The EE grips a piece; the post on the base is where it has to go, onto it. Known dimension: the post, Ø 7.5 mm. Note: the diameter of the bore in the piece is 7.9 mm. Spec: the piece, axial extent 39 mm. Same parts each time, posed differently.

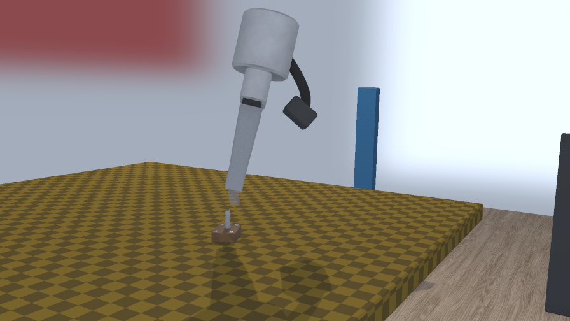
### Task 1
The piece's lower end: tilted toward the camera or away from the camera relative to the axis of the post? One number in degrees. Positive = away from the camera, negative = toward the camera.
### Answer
8.6
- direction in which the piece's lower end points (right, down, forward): [0.07, 0.95, 0.30]

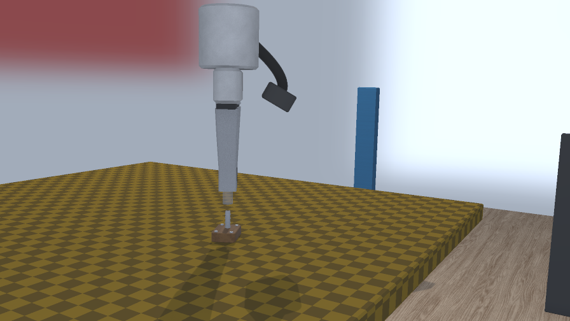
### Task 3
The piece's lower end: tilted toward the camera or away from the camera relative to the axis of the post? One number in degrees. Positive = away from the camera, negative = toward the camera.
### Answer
0.0
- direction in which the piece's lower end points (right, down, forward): [-0.02, 0.99, 0.14]
